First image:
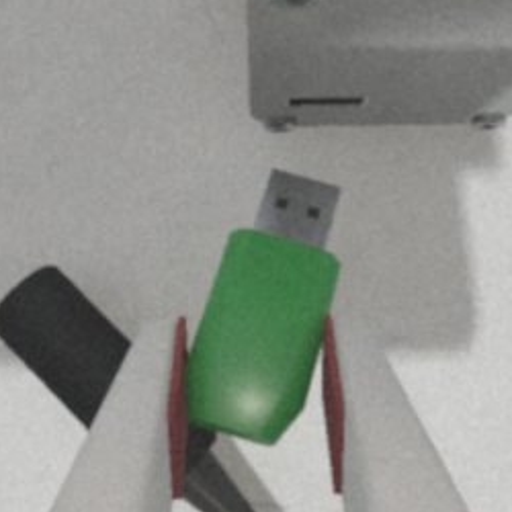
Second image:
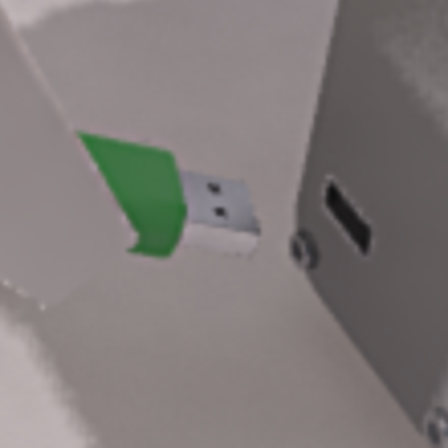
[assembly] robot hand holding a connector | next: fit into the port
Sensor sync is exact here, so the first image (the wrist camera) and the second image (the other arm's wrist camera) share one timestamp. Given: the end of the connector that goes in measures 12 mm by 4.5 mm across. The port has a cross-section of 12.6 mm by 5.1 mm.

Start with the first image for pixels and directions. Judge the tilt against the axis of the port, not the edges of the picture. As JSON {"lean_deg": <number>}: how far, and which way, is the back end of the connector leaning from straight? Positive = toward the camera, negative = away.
{"lean_deg": 16}
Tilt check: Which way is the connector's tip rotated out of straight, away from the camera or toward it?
The tip is rotated 16° away from the camera.
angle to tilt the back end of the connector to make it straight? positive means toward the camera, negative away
-16°
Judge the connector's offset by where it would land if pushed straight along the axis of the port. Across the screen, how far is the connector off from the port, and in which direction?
3.8 mm to the left
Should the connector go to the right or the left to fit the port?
It should go to the right.
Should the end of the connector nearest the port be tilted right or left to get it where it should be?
left
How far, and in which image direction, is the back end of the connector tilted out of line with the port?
16° to the left
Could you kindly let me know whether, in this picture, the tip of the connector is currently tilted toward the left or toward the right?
The tip is tilted toward the right.
